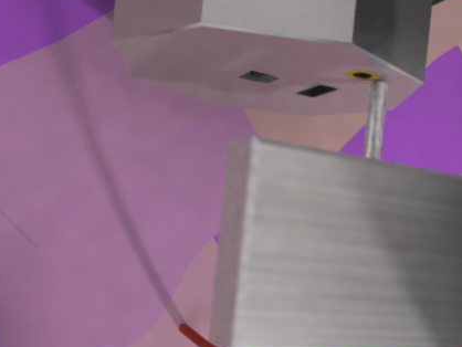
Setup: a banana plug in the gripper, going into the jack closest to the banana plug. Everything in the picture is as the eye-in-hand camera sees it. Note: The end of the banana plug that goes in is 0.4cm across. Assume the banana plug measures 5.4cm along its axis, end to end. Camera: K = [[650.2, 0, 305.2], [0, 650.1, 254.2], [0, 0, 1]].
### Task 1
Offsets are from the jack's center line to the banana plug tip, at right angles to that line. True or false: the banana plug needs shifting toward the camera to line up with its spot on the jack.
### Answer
True
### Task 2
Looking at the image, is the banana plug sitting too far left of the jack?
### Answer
No
